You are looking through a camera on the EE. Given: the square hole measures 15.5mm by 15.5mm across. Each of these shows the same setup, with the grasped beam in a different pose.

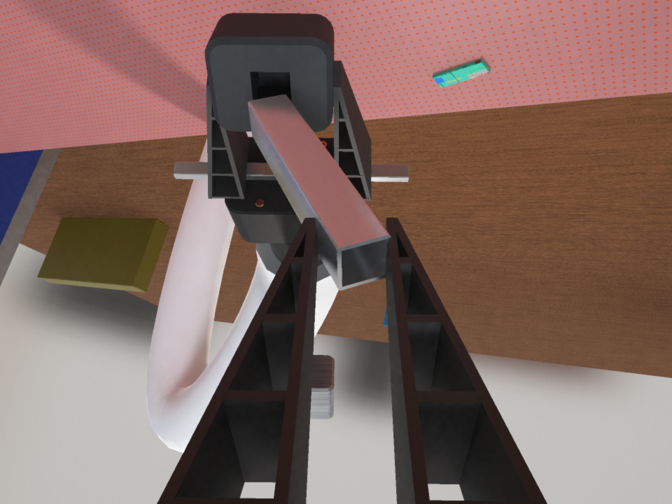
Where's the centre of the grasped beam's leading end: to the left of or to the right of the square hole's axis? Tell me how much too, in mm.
Right, 1.4 mm
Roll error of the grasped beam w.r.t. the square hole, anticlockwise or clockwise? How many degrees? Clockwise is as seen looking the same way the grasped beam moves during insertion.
Anticlockwise, 1.2°
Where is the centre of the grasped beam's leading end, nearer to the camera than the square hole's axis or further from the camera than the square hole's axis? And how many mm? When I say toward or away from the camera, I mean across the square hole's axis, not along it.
Further, 1.2 mm
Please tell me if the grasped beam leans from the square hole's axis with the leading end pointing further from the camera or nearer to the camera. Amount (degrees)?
Further, 7.8°
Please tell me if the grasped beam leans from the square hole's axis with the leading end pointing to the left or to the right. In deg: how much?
Left, 20.9°
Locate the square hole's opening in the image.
x=271, y=90

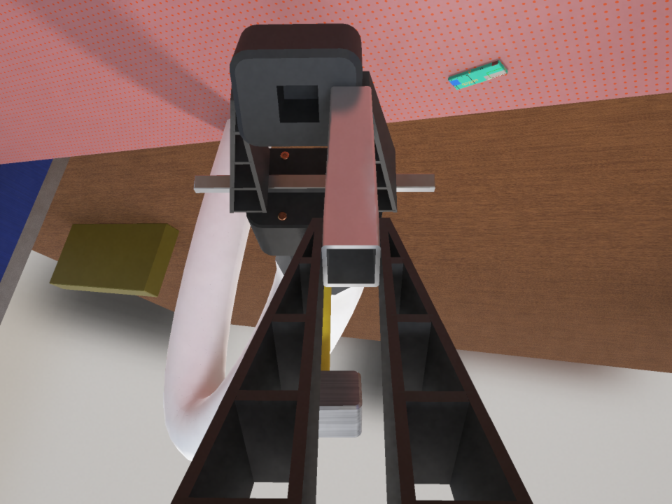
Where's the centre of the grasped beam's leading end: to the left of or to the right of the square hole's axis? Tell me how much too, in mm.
Right, 20.0 mm
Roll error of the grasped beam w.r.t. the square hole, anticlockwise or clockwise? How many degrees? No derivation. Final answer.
Clockwise, 0.1°
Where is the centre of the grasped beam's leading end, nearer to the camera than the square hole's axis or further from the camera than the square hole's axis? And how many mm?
Nearer, 2.3 mm
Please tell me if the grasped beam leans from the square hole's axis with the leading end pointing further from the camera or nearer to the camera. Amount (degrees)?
0.0°
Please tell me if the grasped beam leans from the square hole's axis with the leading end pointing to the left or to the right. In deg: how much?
0.0°
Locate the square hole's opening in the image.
x=298, y=104

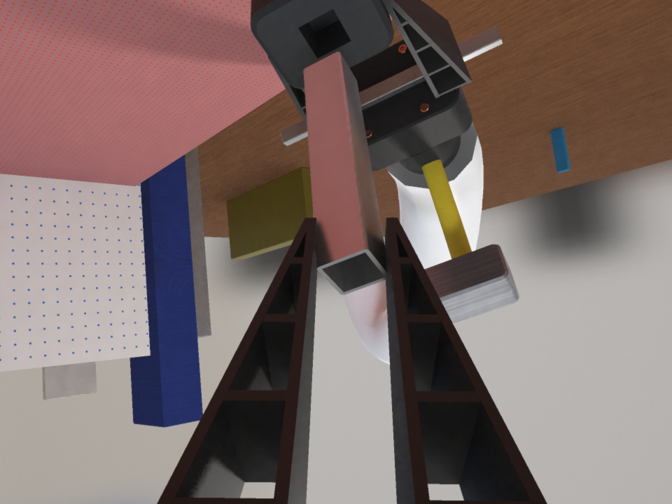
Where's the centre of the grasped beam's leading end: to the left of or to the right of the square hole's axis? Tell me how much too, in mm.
Right, 0.1 mm
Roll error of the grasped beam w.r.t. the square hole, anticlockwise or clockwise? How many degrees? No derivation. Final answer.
0.0°
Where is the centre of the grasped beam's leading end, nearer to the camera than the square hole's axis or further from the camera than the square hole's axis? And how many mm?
0.0 mm
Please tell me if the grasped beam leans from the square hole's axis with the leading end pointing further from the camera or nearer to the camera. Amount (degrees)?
Nearer, 0.1°
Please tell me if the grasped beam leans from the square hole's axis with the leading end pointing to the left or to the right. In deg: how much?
Right, 0.1°
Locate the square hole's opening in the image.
x=325, y=34
